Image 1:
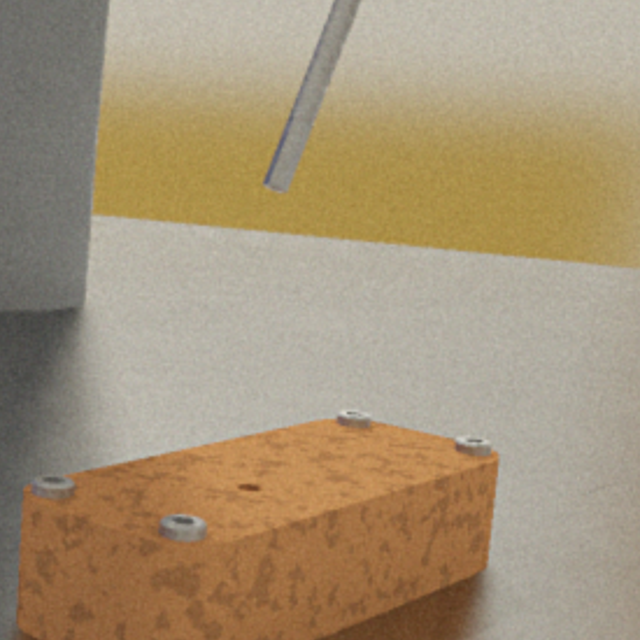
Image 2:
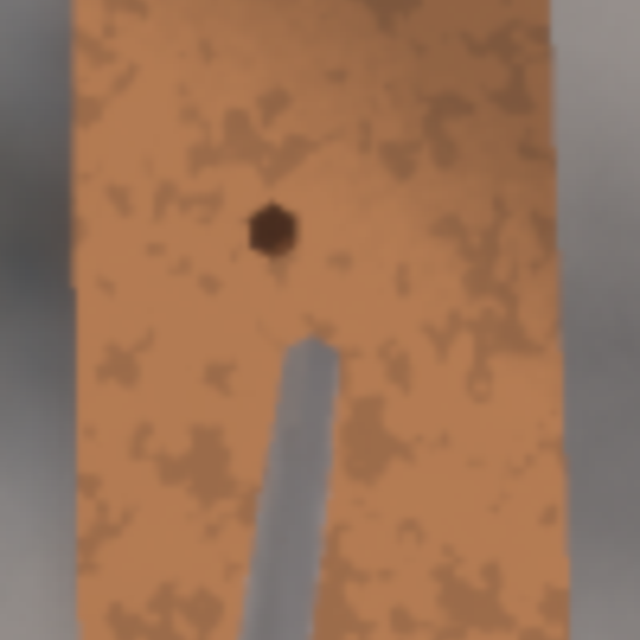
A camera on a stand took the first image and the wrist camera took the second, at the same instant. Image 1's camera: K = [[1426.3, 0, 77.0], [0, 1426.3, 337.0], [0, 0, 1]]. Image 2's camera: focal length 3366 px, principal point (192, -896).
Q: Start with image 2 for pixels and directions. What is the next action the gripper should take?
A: Tilt the grasped object's rear end 8 deg right and 17 deg up in the image, pivoting on its tip. Then push it straight in.
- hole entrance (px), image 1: (249, 487)
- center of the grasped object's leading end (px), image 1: (274, 189)
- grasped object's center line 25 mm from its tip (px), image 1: (339, 21)
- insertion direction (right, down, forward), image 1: [-0.06, 0.98, 0.17]
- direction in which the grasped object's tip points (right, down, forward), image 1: [-0.36, 0.93, 0.03]
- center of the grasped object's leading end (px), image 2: (312, 362)
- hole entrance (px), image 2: (272, 231)
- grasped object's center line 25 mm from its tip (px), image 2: (277, 617)
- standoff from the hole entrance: 4.29 cm
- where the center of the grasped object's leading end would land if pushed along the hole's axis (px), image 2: (272, 233)
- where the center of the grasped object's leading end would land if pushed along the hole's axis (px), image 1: (249, 487)
